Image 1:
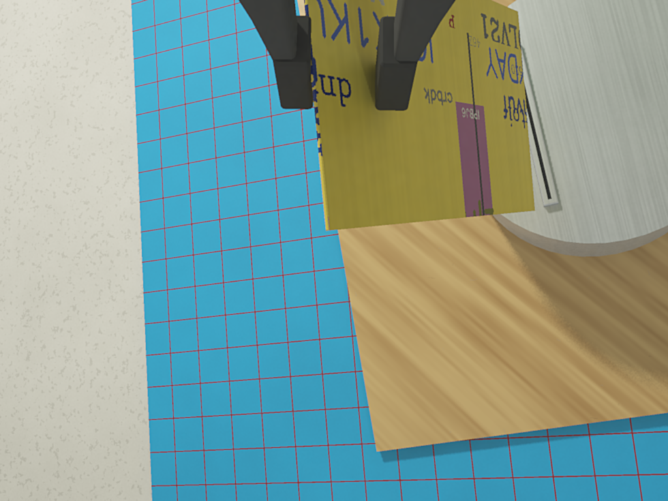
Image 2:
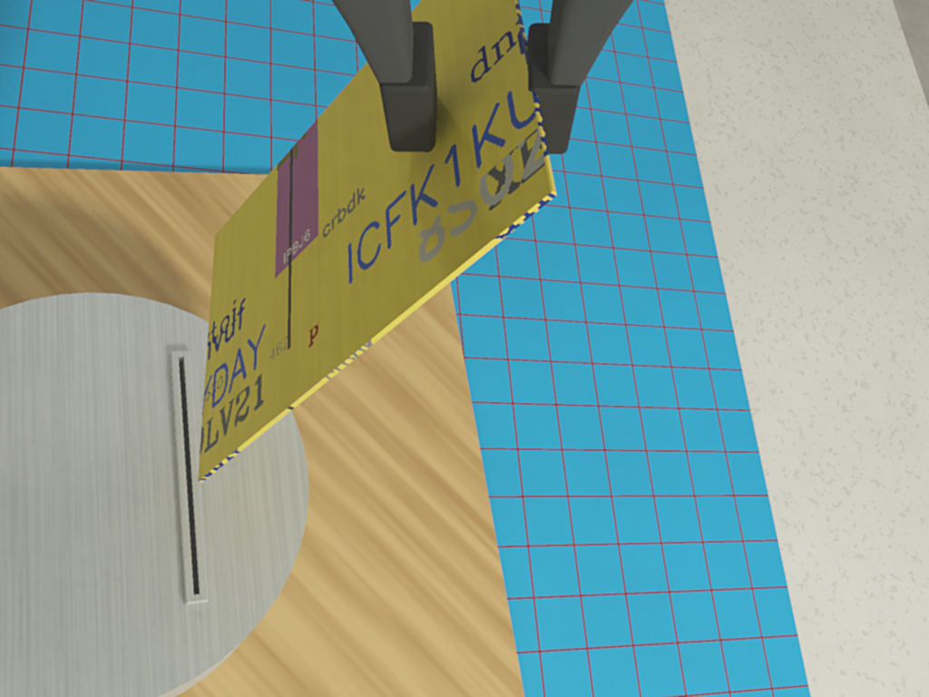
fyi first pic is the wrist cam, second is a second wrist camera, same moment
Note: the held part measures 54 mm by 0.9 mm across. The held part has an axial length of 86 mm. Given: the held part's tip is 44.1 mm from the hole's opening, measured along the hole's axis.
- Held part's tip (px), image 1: [525, 111]
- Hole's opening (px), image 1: [531, 121]
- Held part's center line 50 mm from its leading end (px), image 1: [425, 95]
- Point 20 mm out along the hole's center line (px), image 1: [528, 102]
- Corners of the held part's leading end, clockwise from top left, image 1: [515, 17], [518, 16], [535, 205], [531, 206]
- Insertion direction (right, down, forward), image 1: [0.32, 0.11, 0.94]
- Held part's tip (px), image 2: [208, 349]
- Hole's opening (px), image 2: [188, 470]
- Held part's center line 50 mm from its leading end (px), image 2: [363, 195]
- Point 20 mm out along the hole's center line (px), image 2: [193, 443]
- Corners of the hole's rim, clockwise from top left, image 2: [178, 361], [184, 361], [199, 589], [193, 589]
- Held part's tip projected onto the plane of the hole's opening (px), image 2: [195, 424]
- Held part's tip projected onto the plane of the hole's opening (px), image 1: [532, 153]

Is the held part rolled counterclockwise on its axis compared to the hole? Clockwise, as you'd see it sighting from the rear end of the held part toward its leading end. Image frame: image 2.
No

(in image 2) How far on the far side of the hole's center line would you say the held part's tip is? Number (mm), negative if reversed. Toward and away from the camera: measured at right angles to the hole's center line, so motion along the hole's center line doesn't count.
+10.8

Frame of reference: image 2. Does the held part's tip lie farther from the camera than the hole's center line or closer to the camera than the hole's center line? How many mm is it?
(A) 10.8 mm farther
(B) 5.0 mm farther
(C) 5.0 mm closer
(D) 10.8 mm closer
A

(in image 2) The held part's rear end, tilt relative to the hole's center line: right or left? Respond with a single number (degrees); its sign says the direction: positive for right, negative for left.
+22

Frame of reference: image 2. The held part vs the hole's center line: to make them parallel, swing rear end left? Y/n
Yes

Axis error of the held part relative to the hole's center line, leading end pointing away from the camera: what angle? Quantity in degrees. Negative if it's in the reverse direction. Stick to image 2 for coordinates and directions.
-12

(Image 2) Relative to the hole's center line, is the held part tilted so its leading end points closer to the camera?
Yes
